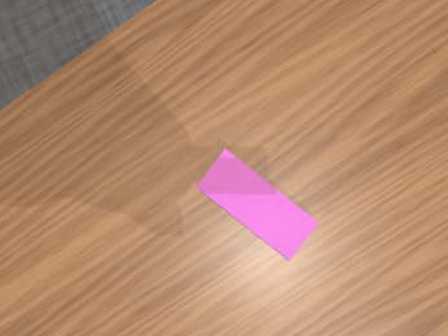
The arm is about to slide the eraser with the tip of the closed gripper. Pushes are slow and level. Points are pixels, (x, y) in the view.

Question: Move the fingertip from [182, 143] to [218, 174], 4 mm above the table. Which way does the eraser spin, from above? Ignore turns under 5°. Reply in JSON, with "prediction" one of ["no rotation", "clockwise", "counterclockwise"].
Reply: {"prediction": "no rotation"}
